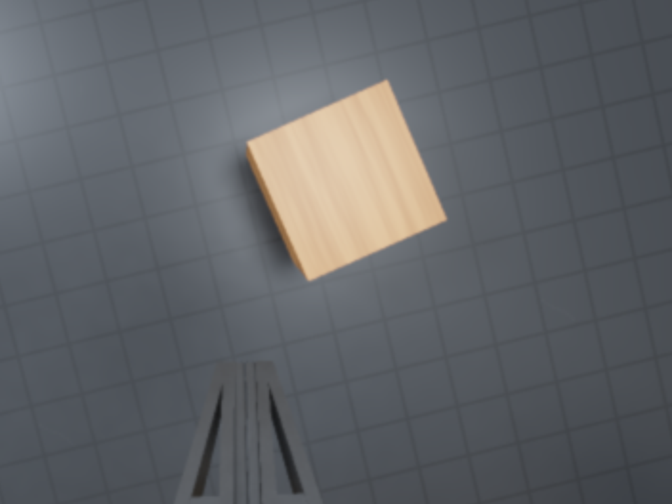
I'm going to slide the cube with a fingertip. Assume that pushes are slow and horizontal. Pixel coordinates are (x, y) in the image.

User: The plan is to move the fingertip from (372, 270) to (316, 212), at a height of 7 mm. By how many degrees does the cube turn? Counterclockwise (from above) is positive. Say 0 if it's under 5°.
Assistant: -22
